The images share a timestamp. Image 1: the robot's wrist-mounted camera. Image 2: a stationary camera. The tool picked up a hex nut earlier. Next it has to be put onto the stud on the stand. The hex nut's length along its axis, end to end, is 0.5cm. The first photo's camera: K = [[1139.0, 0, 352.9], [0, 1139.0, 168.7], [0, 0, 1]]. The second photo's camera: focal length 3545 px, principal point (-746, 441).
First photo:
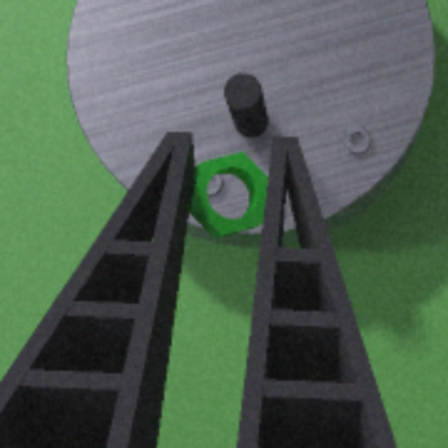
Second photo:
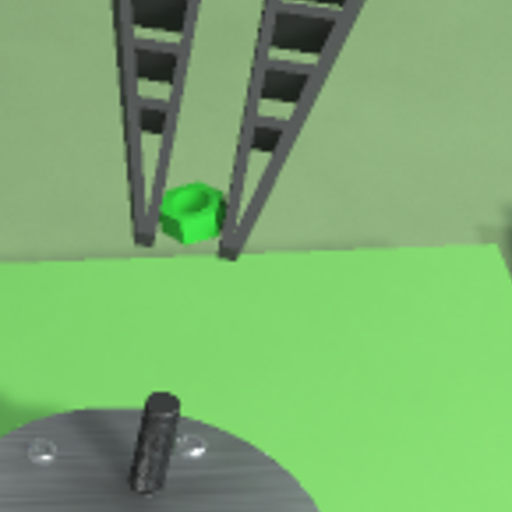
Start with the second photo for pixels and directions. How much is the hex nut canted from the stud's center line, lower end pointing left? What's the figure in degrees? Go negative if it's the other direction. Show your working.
Lower end at (194, 225)
10 mm back along its center line: (186, 178)
If it were straight, that would be at (204, 179)
The difference has a component of 18.2 px left
At about 6.23 px/mm, that's 18.2 / 6.23 = 2.9 mm
Its tail end leans asin(2.9 / 10) = 17° that way, so its lower end points right
Answer: -17

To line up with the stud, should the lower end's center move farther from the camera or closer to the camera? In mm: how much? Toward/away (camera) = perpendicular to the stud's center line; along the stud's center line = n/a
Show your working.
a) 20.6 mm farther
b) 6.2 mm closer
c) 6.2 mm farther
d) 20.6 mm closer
The second photo: lower end at (194, 225), stud at (163, 402)
The first photo: lower end at (224, 198), stud at (242, 90)
Let g be the gap along the axis, d the offset away from the second photo's camera, and s the offset to the right in the second photo
s ≈ -1.1 mm
In the second photo it looks 30.0 mm out along the axis: 0.74 g + 0.68 d = 30.0
In the first photo it looks -12.9 mm out along the axis: 0.28 g - 0.9 d + 0.33 s = -12.9
Solving: g = 21.6 mm, d = 20.6 mm
Answer: d

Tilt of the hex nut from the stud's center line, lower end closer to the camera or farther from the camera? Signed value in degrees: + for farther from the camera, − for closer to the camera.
0

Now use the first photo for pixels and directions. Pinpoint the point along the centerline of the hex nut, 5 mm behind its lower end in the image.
(232, 192)

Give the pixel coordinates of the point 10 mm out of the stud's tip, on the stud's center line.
(237, 72)

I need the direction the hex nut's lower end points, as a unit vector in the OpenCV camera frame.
[-0.31, 0.17, 0.94]

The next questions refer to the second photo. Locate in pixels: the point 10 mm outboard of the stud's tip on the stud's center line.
(173, 358)

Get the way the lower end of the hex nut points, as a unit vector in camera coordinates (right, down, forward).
[0.30, 0.75, 0.60]

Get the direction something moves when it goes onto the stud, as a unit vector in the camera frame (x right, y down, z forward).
[0.02, 0.71, 0.70]

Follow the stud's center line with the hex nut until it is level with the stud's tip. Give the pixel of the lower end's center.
(174, 321)

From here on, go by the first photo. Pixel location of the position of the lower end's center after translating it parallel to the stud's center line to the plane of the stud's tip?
(238, 224)
